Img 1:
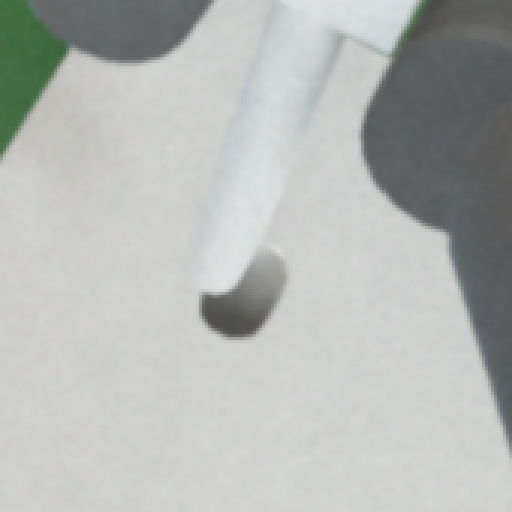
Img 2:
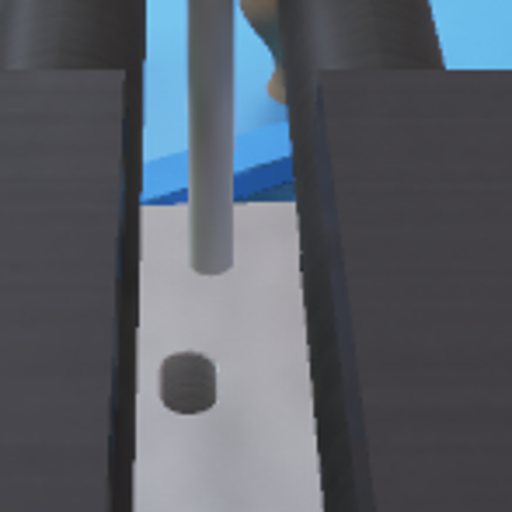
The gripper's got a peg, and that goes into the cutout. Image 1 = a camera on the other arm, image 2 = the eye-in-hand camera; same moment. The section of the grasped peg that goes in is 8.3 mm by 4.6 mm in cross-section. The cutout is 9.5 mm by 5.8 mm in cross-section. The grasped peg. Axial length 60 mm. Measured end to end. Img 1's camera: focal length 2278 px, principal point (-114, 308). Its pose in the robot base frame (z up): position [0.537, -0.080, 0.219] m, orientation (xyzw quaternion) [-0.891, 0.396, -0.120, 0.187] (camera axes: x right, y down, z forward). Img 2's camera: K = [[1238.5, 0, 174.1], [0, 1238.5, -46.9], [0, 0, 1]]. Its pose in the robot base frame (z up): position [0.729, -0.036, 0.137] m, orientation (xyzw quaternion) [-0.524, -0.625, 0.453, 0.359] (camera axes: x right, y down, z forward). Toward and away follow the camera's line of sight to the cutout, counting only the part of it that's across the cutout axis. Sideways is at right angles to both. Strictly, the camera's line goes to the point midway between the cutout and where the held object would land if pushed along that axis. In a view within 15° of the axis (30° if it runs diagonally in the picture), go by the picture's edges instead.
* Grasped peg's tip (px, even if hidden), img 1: (221, 250)
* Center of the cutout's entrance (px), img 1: (244, 288)
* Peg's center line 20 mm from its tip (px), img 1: (271, 122)
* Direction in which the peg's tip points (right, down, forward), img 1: [-0.04, 0.42, 0.91]
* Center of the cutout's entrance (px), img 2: (189, 381)
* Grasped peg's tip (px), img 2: (210, 256)
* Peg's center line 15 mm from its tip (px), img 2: (210, 124)
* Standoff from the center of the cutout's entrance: 11.9 mm
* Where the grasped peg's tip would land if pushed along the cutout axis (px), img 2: (212, 353)
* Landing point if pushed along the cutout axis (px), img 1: (192, 316)
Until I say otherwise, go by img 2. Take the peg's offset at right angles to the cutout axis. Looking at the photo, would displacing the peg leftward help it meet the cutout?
Yes
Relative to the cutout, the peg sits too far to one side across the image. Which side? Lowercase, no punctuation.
right
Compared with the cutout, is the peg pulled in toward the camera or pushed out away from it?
Pushed out
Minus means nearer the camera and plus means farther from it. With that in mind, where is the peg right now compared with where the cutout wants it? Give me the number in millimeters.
+4.5 mm
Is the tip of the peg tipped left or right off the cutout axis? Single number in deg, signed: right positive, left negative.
-1
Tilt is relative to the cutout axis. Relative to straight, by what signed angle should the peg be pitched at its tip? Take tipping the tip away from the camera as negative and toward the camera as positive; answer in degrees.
-2°
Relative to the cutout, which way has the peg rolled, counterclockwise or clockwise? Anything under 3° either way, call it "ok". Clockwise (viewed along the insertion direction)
ok
